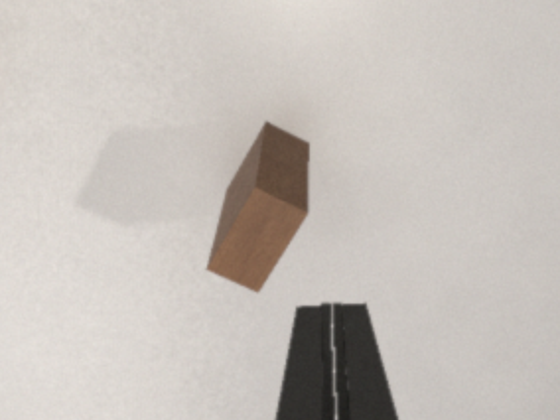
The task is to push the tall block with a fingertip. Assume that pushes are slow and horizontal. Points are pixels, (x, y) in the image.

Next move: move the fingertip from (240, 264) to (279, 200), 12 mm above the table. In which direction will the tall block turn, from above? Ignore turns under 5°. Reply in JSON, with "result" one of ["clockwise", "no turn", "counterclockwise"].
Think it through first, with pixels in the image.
In the image, it goes mostly up.
The center of mass is at (262, 200). Projected to the push's height, it's at (265, 176).
The push's line passes right of the center of mass.
Pushing up, right of the center of mass, turns it counterclockwise.
Answer: {"result": "counterclockwise"}
